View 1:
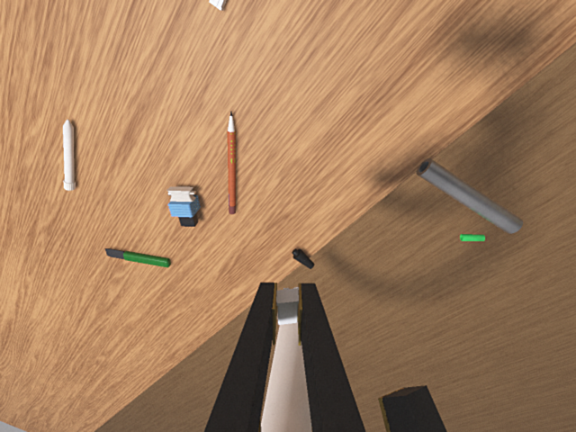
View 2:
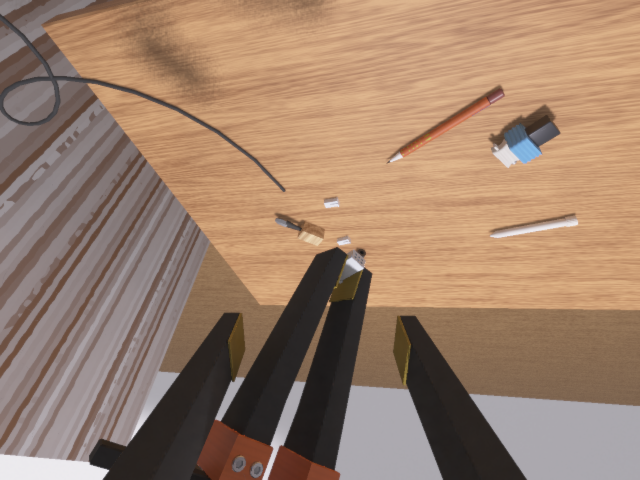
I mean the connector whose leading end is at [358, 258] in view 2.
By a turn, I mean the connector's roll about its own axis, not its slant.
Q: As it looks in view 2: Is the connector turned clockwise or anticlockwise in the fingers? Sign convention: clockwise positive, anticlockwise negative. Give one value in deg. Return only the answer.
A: 8
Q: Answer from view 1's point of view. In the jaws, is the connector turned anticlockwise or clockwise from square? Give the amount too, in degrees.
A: 8° anticlockwise
